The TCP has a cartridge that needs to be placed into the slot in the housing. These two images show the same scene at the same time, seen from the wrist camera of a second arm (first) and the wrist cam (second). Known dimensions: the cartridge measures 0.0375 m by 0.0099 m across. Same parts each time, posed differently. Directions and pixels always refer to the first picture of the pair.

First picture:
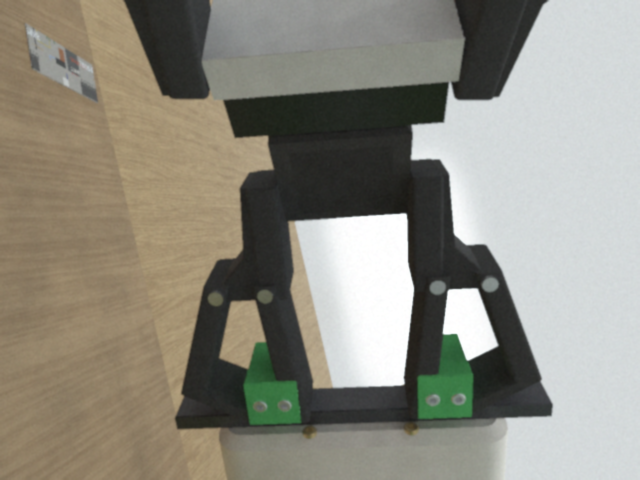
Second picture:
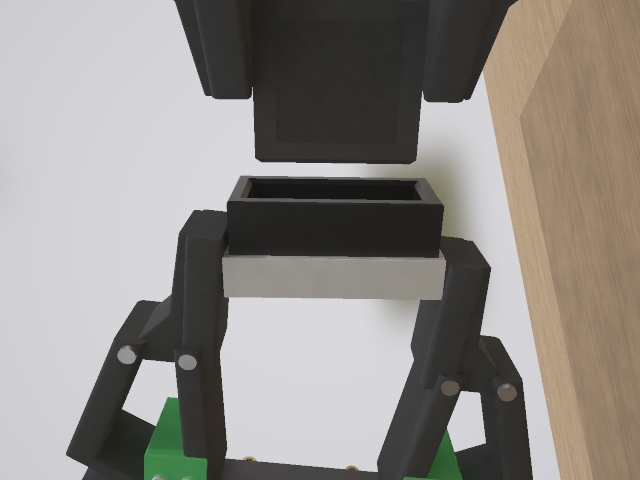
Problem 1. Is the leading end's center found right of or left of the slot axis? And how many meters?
0.000 m
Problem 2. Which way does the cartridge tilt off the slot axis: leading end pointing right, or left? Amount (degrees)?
0.0 degrees
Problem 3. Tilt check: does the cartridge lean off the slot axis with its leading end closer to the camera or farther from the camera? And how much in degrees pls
0.0 degrees
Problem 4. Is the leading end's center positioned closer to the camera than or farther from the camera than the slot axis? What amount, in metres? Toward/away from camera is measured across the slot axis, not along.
0.000 m
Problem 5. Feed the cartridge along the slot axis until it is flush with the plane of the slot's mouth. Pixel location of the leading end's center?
(336, 100)
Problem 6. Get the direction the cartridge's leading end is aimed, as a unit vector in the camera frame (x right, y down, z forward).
[-0.09, -0.57, -0.82]

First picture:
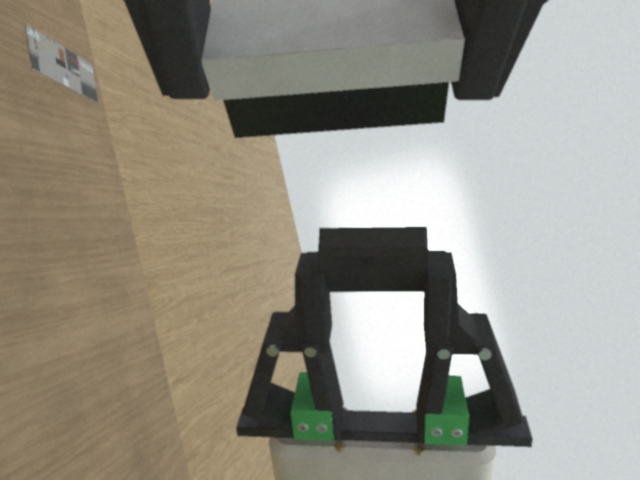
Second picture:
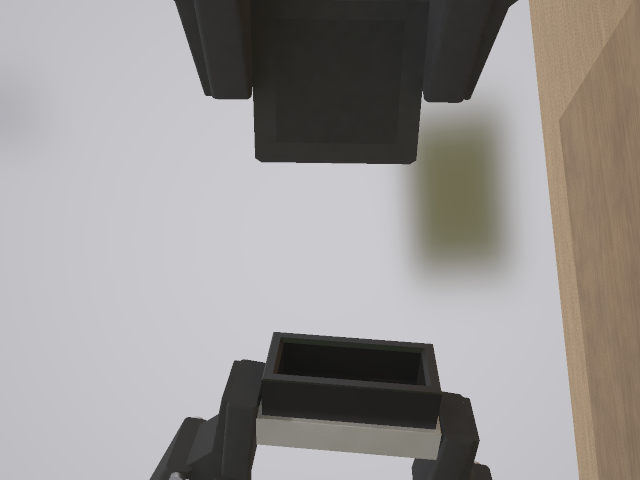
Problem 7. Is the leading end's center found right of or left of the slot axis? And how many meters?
Right, 0.008 m
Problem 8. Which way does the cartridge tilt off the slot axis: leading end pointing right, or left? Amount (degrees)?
Left, 1.7 degrees
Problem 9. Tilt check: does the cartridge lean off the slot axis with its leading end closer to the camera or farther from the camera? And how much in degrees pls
Closer, 4.9 degrees
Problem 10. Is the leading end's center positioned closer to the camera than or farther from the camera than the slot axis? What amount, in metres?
0.000 m
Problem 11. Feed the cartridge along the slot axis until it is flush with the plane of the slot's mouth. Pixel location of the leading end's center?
(369, 97)
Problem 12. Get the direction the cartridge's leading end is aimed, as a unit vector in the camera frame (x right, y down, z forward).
[-0.12, -0.49, -0.86]

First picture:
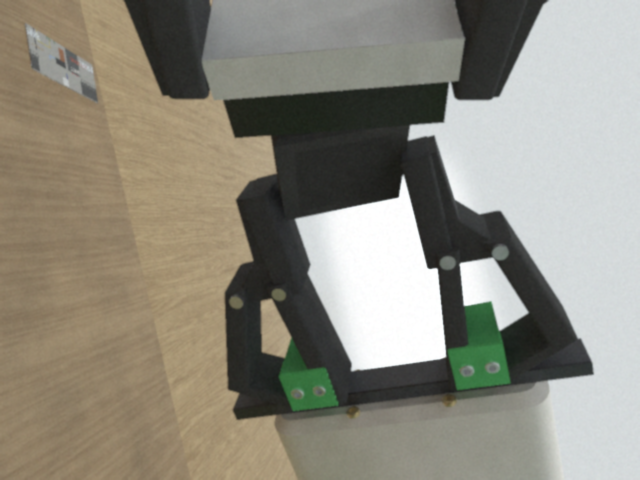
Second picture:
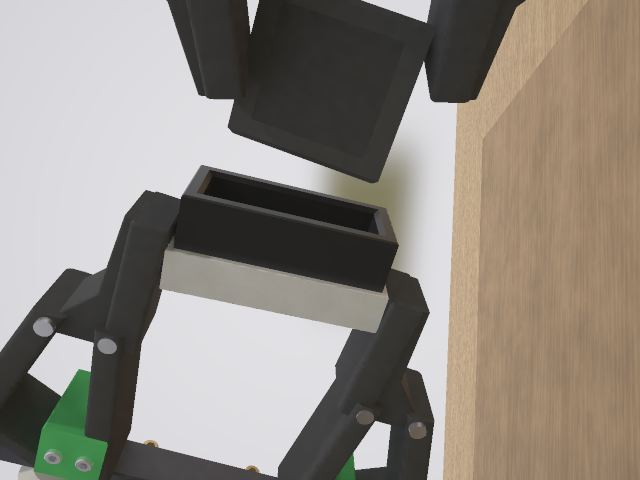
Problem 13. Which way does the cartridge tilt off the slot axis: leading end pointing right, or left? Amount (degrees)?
Right, 3.4 degrees
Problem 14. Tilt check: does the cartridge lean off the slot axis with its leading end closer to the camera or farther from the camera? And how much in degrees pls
Closer, 1.5 degrees
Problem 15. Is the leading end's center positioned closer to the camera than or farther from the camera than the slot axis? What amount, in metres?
Farther, 0.005 m
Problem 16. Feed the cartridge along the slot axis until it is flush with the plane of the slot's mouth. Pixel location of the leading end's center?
(336, 87)
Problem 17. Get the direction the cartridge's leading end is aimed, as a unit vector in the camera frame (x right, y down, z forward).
[-0.03, -0.55, -0.84]

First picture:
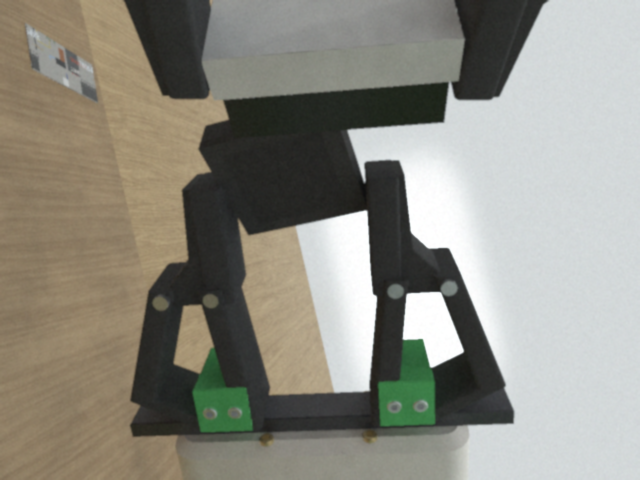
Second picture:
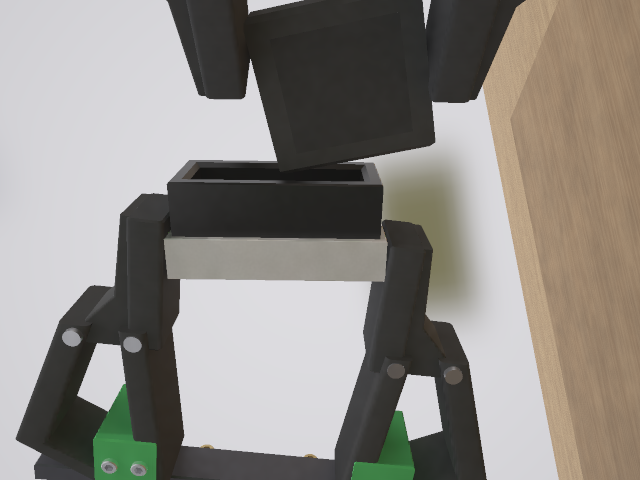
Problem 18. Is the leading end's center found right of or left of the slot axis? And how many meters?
Left, 0.019 m
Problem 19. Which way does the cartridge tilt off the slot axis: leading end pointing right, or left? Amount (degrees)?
Left, 10.9 degrees
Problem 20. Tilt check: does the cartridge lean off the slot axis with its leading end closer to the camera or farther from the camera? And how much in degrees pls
Farther, 11.0 degrees
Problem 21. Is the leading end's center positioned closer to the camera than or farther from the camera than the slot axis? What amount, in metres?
Farther, 0.003 m
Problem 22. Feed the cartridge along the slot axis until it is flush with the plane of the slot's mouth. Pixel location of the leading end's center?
(261, 104)
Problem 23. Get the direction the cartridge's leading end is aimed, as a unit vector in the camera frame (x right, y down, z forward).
[-0.30, -0.67, -0.68]

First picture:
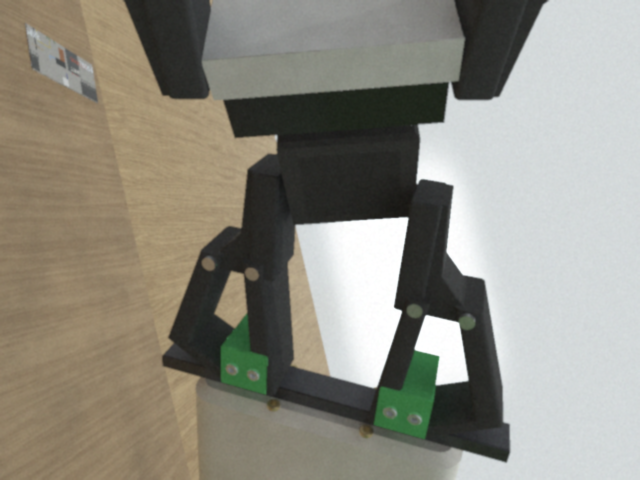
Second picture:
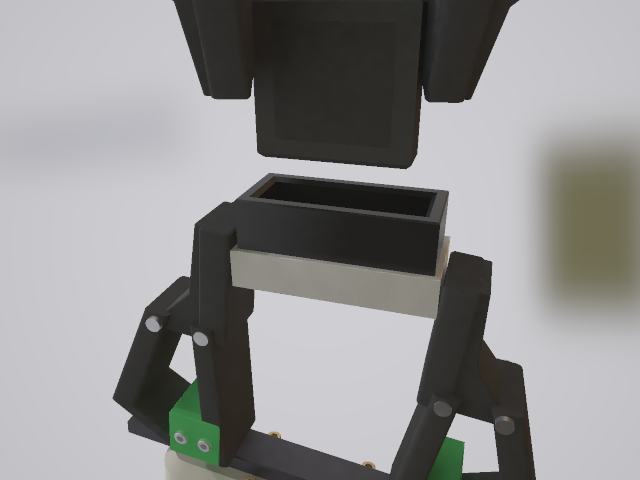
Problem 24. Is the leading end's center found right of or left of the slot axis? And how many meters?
Right, 0.002 m
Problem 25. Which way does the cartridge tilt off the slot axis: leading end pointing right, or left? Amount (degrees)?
Left, 0.1 degrees
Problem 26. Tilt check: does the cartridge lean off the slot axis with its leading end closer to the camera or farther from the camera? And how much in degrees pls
0.0 degrees
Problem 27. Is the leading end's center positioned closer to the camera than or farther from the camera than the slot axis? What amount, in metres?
0.000 m
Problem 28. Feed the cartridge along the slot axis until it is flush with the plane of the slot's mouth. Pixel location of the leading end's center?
(344, 100)
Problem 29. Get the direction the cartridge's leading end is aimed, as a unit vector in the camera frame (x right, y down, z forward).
[-0.10, -0.57, -0.82]
